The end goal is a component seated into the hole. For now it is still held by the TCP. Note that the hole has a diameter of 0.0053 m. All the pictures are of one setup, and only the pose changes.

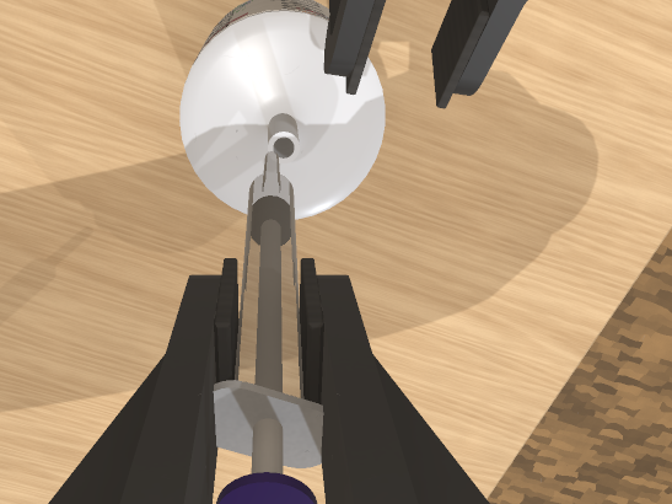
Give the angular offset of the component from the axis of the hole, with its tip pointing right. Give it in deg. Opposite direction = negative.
+0.5
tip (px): [271, 157]
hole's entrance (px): [283, 147]
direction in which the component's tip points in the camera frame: [0.01, -0.58, 0.82]

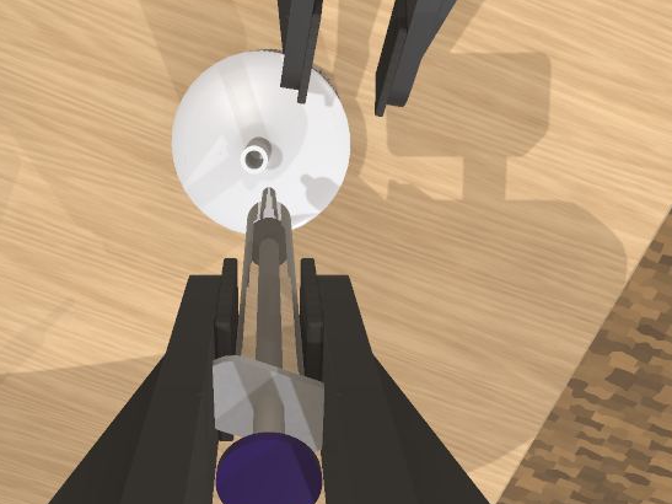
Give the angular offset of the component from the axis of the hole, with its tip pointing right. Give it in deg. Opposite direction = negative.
-3.6
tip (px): [269, 193]
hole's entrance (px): [254, 159]
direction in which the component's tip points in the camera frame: [0.00, -0.46, 0.89]

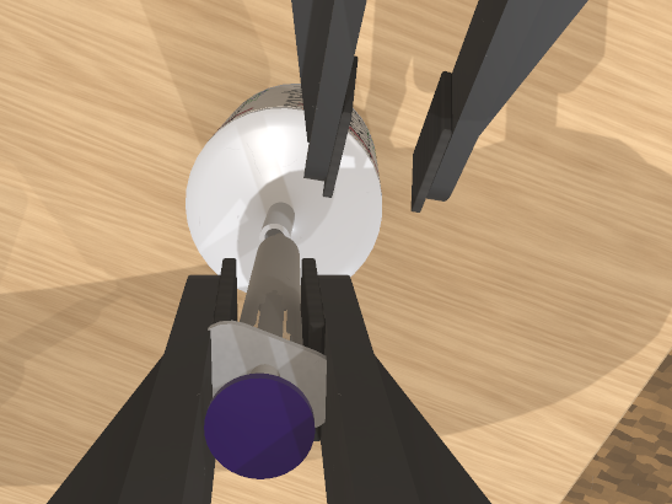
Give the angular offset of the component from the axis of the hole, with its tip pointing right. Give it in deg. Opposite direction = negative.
-1.5
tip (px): [279, 239]
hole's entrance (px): [274, 238]
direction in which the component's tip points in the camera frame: [0.03, -0.31, 0.95]
